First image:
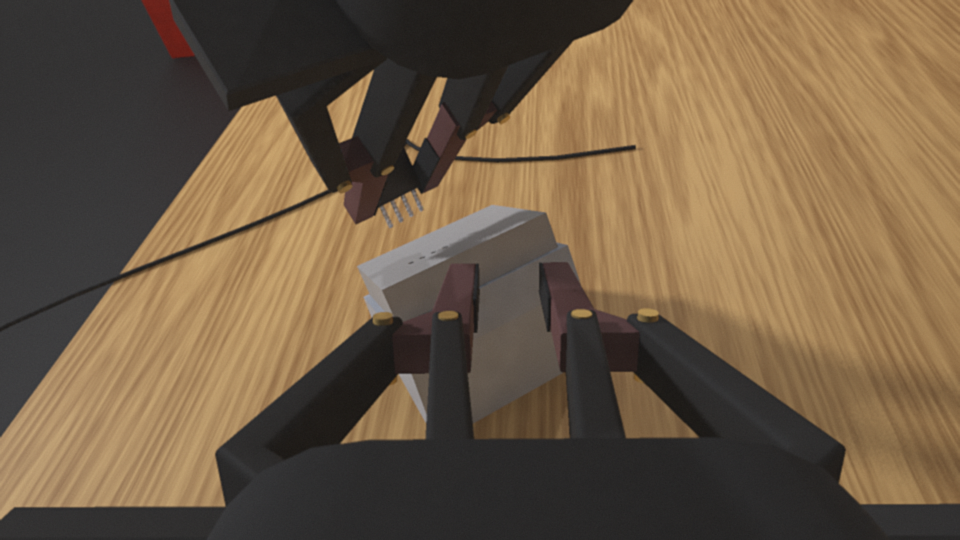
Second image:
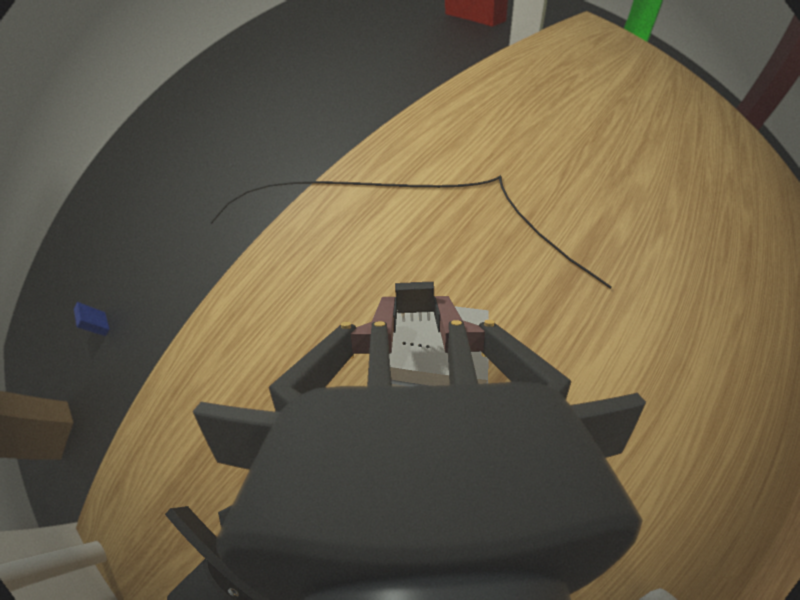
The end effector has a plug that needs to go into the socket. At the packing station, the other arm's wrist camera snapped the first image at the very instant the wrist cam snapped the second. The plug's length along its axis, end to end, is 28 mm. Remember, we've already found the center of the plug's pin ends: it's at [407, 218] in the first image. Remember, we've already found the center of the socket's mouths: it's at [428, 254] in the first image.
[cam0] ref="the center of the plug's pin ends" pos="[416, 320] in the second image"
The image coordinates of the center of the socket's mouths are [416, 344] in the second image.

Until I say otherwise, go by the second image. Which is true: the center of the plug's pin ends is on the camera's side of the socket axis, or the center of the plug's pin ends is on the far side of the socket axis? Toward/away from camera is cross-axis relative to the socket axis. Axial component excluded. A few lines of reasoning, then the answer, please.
The second image: tip at [416, 320], socket at [416, 344]
The first image: tip at [407, 218], socket at [428, 254]
Let g be the gap along the axis, d the offset away from the second image's camera, and s the offset to the right in the second image
s ≈ -0.2 mm
In the second image it looks 15.0 mm out along the axis: 0.6 g + 0.8 d = 15.0
In the first image it looks 16.8 mm out along the axis: 0.97 g + 0.21 d + 0.08 s = 16.8
Solving: g = 15.9 mm, d = 6.9 mm
=> far side
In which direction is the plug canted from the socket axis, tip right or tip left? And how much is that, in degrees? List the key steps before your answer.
Tip at [416, 320]
20 mm back along its center line: [415, 296]
If it were straight, that would be at [416, 296]
The difference has a component of 1.5 px left
At about 1.77 px/mm, that's 1.5 / 1.77 = 0.8 mm
Its rear end leans asin(0.8 / 20) = 2° that way, so its tip points right
=> right, 2°
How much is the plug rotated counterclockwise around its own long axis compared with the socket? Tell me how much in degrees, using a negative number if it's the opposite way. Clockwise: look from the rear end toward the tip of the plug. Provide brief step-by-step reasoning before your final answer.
Across its tip, its midline runs from [402, 320] to [430, 319]
Matched to the socket, that would run from [402, 318] to [430, 321]
So it's rolled about 11° counterclockwise
=> 11
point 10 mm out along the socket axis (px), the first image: [419, 232]
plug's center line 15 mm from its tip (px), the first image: [391, 185]
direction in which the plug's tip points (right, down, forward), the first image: [0.38, 0.88, 0.30]
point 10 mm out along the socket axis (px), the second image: [416, 334]
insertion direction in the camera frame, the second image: [0.03, 0.71, 0.70]
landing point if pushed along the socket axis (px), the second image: [416, 336]
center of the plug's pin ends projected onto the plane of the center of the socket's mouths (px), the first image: [421, 253]
